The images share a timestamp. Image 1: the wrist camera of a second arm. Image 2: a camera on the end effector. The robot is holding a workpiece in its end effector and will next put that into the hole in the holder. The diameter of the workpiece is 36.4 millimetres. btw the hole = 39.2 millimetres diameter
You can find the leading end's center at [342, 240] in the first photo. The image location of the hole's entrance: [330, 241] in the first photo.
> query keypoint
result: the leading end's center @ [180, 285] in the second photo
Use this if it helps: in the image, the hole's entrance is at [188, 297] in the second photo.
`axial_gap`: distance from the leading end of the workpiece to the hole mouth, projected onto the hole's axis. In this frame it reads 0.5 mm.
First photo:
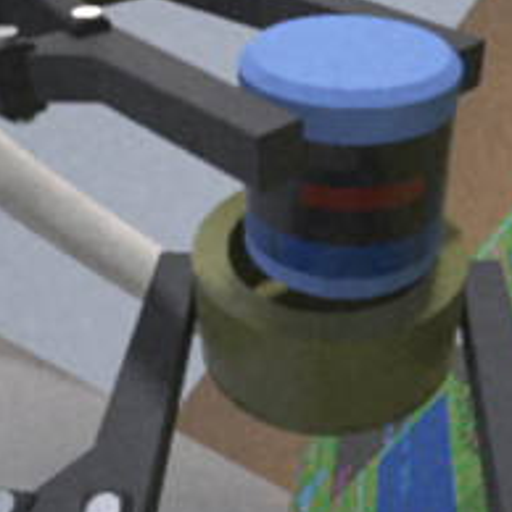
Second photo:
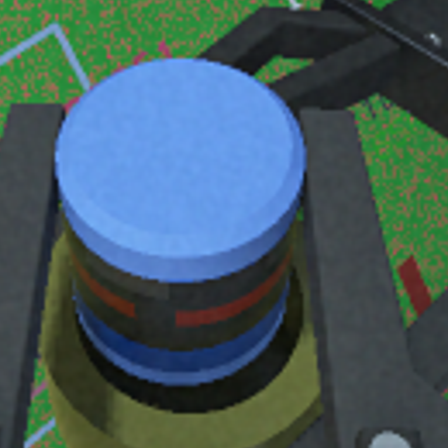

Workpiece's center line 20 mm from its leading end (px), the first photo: [346, 149]
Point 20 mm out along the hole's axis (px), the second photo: [190, 229]
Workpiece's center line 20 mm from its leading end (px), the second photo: [180, 216]
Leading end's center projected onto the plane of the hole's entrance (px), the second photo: [180, 286]
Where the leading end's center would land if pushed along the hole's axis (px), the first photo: [342, 242]
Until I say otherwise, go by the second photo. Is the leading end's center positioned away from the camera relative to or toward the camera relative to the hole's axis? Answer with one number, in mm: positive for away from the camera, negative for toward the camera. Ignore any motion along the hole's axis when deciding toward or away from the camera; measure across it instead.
1.9
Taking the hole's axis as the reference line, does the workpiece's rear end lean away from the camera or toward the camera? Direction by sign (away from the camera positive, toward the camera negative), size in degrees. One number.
0
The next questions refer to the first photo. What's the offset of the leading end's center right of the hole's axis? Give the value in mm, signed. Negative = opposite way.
2.4
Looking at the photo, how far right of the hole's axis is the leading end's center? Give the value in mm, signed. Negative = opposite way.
2.4
